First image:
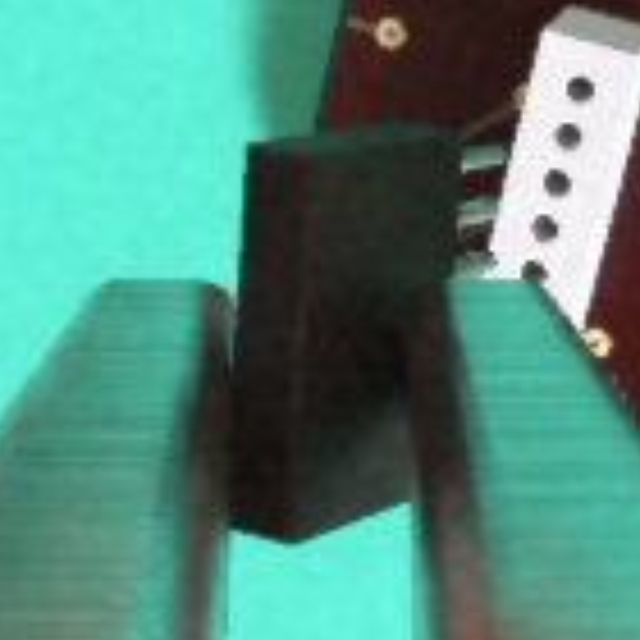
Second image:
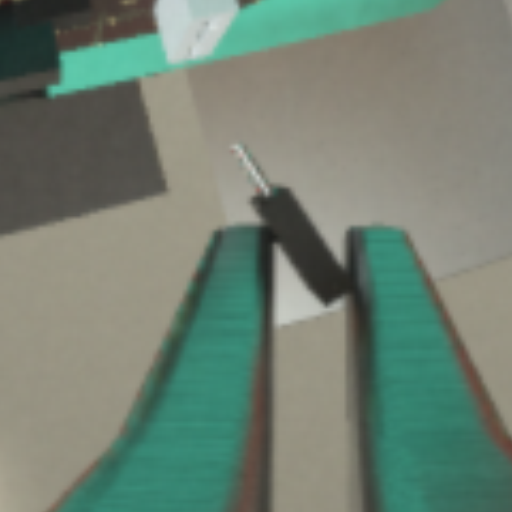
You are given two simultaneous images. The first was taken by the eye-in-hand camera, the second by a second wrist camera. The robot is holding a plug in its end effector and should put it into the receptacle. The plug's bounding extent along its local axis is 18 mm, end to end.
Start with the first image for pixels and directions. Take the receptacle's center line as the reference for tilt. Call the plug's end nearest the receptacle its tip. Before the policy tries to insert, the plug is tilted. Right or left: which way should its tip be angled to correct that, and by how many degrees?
Left, 17 degrees

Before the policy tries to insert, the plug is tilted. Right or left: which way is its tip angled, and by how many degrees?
Right, 17 degrees

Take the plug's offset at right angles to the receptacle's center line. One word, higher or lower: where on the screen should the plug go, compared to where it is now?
higher

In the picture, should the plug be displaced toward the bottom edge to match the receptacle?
No

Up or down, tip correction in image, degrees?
Up 7°

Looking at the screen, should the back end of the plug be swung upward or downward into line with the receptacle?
downward

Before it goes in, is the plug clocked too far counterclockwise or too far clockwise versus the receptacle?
counterclockwise

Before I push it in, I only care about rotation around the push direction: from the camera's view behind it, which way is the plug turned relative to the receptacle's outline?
Counterclockwise

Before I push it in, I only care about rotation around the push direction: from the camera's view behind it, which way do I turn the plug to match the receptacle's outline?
Clockwise
